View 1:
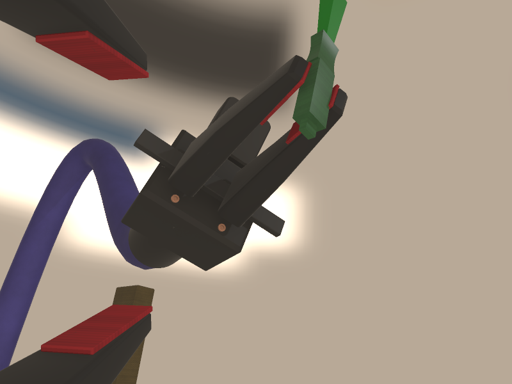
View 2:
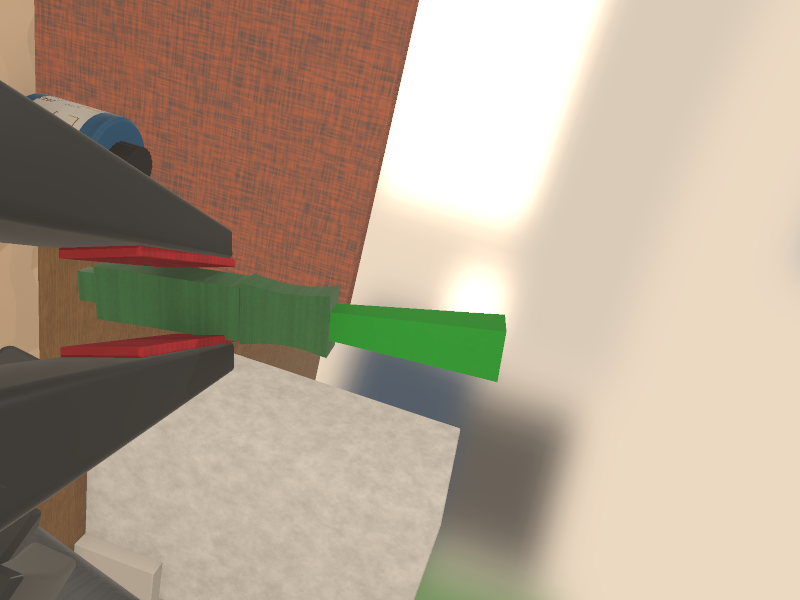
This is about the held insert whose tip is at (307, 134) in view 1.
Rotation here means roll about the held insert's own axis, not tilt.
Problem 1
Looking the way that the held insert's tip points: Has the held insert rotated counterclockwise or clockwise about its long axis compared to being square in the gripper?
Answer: counterclockwise
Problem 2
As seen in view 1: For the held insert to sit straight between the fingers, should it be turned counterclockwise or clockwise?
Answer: counterclockwise
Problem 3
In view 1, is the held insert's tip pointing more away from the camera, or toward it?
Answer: toward
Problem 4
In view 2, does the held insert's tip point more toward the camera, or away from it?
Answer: away
